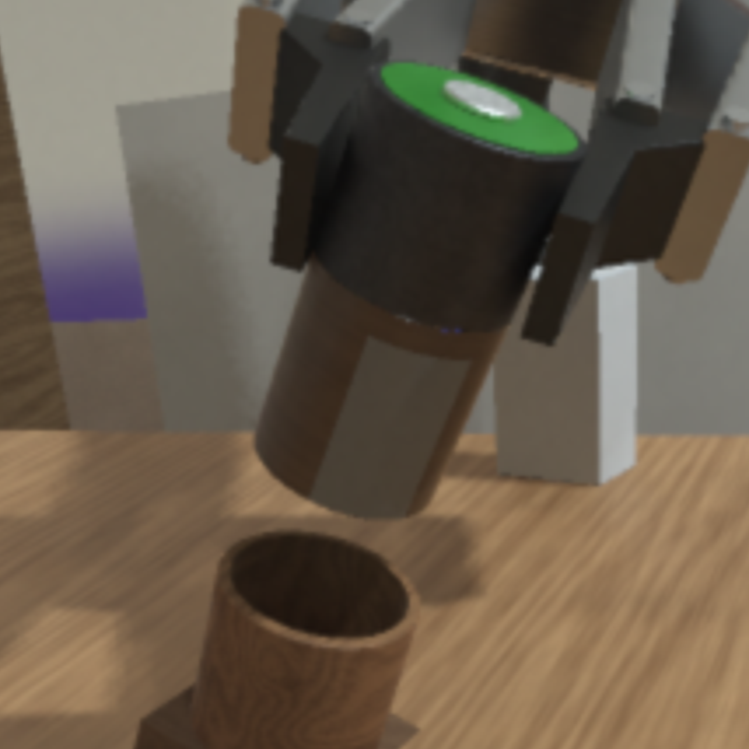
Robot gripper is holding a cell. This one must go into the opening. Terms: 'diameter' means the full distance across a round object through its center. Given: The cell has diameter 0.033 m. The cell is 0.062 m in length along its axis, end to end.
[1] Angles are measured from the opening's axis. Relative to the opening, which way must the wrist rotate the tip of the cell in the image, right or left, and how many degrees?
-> Right, 6 degrees
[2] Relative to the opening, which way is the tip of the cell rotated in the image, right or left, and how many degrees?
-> Left, 6 degrees
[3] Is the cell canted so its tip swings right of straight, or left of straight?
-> Left
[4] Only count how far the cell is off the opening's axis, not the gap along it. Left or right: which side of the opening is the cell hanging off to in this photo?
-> left
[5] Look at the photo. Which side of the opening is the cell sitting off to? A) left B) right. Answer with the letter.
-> A
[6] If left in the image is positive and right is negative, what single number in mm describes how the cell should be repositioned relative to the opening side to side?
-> -1 mm
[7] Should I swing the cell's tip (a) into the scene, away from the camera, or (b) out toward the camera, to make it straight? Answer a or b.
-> b
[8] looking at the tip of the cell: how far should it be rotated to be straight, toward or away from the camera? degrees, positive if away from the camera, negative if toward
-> -3°
